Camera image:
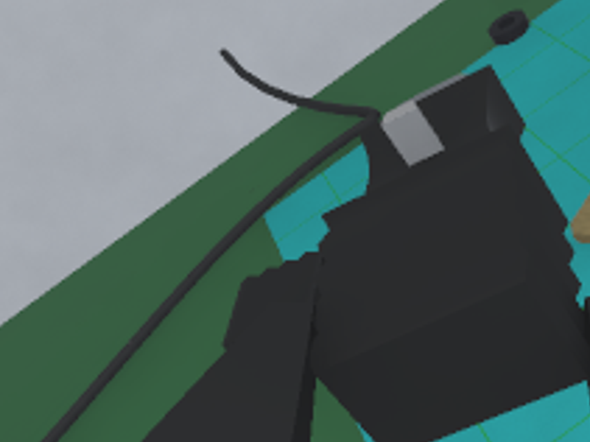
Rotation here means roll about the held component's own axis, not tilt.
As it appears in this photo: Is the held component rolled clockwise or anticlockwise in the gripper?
Anticlockwise

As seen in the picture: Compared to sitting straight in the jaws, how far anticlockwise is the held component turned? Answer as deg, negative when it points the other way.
29

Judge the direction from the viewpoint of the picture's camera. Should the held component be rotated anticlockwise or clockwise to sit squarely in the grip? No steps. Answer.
Clockwise
